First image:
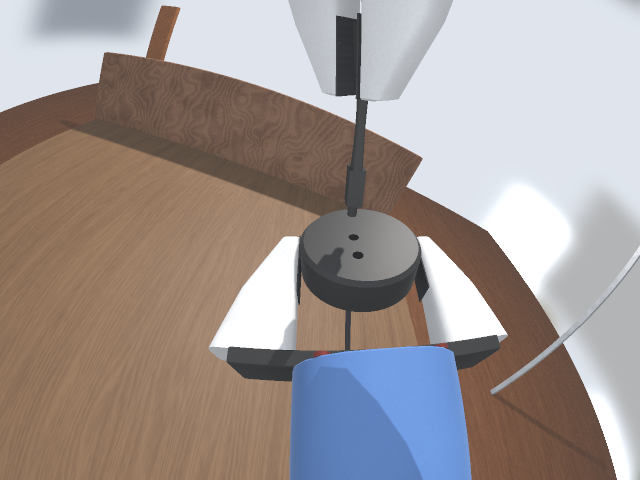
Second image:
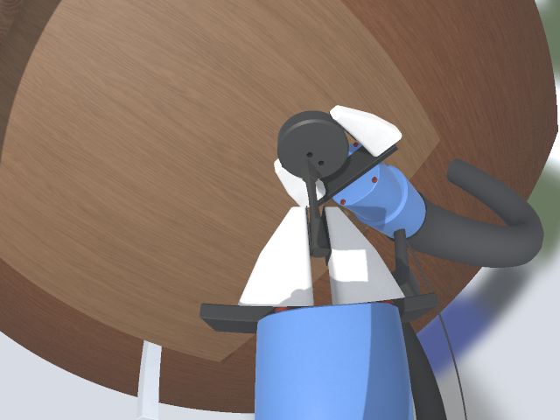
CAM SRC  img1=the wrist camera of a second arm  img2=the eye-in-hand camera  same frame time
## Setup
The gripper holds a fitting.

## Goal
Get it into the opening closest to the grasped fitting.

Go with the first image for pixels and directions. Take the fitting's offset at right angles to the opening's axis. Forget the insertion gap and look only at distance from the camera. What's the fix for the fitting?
Move it toward the camera.
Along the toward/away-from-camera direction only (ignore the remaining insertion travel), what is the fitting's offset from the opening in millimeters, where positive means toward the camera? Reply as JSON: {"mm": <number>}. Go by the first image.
{"mm": -2.3}
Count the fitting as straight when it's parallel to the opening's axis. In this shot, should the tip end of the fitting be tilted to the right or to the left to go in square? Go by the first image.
It should be tilted to the right.
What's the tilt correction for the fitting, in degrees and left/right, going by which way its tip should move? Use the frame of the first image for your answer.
2.0° right
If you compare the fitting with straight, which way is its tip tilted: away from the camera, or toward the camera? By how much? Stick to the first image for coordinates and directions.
Toward the camera, 2.6 degrees
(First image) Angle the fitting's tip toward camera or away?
away
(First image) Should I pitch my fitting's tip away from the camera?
Yes.
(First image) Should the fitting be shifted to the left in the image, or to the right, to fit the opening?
It should be shifted to the right.
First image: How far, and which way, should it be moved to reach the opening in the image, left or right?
1.5 mm right
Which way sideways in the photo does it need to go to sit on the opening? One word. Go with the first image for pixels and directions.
right
